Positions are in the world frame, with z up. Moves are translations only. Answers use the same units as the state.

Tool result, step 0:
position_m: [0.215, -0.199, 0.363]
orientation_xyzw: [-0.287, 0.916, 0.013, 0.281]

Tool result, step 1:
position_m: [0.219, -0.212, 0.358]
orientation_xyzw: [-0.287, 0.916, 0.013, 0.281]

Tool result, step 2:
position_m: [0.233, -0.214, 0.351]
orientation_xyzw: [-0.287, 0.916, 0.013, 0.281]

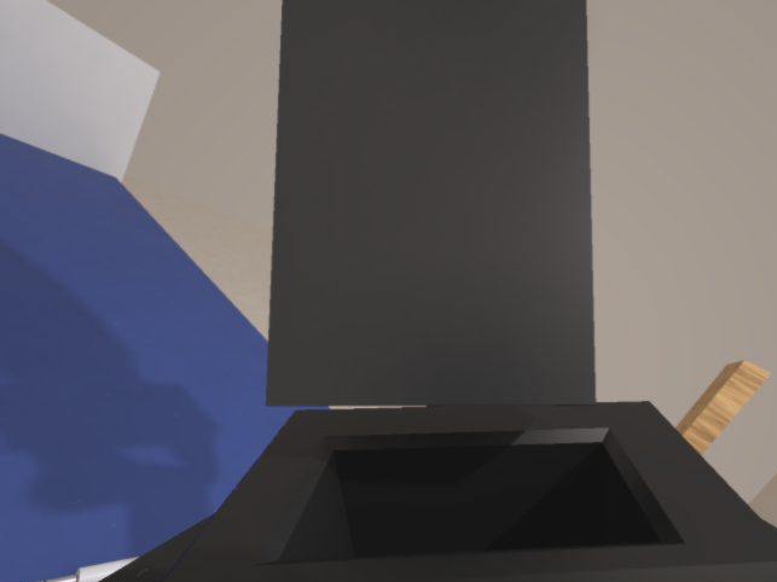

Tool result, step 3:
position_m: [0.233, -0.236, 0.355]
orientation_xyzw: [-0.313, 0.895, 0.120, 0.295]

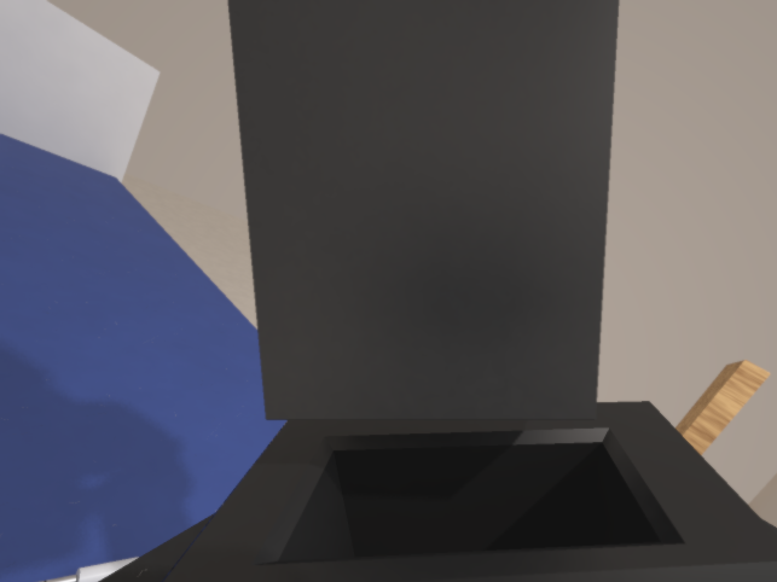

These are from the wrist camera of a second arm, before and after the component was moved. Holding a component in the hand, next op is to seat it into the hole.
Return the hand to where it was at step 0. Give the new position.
[0.215, -0.199, 0.363]
